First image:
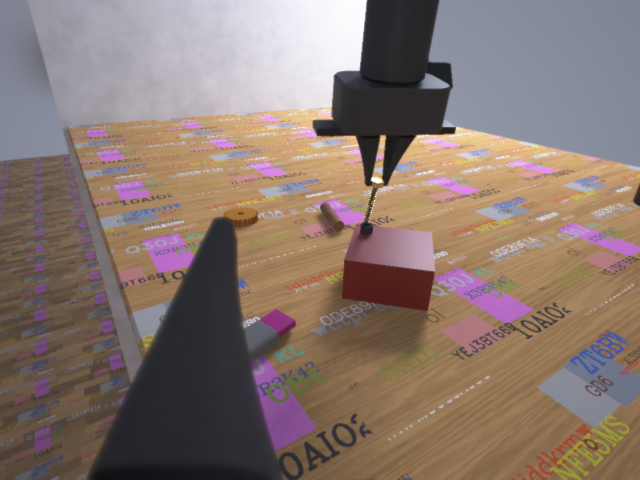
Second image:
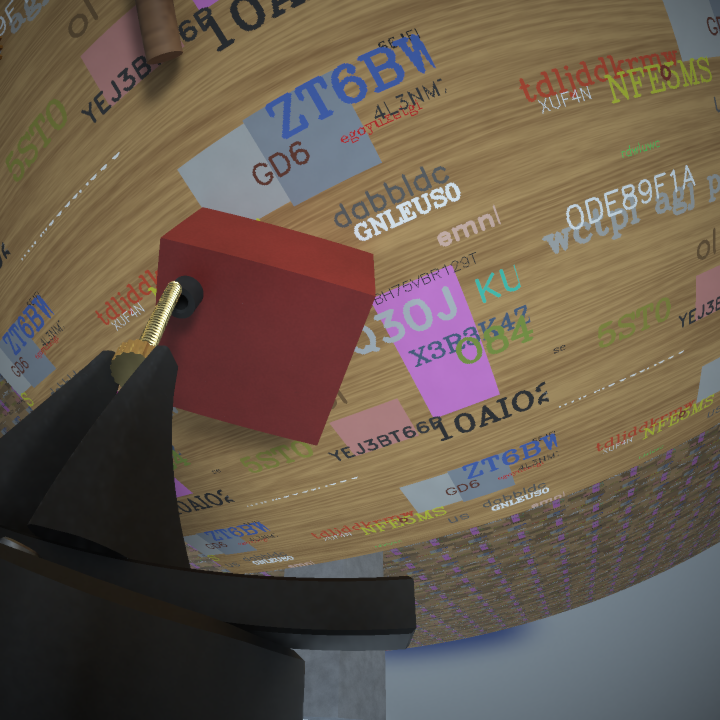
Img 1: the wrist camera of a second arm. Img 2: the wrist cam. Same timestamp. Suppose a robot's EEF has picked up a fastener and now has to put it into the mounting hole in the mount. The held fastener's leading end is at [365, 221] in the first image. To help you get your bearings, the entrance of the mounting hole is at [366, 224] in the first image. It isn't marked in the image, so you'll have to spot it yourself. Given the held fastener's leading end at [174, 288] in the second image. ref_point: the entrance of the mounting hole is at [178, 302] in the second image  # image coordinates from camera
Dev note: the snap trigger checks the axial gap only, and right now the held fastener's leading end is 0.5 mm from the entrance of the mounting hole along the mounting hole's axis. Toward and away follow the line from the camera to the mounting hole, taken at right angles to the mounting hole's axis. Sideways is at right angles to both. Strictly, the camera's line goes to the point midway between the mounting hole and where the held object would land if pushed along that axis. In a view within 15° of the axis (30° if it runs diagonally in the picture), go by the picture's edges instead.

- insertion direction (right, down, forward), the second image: [0.01, -0.58, 0.81]
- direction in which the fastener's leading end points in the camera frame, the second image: [-0.15, -0.61, 0.78]
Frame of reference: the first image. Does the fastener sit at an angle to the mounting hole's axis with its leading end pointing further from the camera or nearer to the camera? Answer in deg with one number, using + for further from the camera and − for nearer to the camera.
0
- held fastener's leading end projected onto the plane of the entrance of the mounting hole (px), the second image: [175, 287]
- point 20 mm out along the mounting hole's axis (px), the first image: [368, 203]
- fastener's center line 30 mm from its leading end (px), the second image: [145, 348]
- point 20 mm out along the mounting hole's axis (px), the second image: [150, 338]
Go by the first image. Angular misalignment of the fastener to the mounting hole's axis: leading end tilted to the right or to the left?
left
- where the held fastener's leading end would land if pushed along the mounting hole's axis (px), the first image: [365, 222]
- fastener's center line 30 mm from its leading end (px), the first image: [374, 190]
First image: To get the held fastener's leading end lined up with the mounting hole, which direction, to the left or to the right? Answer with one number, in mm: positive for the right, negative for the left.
+1
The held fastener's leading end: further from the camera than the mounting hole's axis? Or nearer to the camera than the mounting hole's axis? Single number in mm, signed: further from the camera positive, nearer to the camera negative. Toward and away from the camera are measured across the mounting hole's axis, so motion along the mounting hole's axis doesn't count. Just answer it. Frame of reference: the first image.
+5
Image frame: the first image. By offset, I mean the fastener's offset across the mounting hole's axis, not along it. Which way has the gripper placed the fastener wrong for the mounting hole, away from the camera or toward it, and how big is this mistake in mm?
Away from the camera, 5 mm.
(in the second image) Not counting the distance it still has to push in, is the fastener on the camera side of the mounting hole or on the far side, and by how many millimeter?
On the camera side, 3 mm.
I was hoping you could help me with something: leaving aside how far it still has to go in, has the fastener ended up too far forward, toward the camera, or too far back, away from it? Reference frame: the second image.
forward
